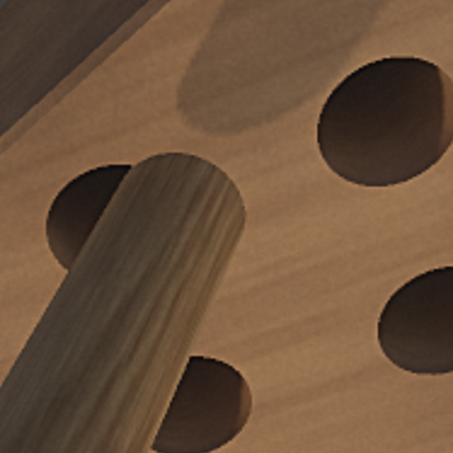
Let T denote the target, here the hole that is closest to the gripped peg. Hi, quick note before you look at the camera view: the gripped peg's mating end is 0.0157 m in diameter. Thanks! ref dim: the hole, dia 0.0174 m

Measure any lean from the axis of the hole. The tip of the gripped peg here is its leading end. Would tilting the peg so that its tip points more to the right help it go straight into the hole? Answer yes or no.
no

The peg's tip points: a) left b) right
b

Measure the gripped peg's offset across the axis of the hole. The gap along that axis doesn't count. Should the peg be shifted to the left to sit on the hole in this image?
Yes

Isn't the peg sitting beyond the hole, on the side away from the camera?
No
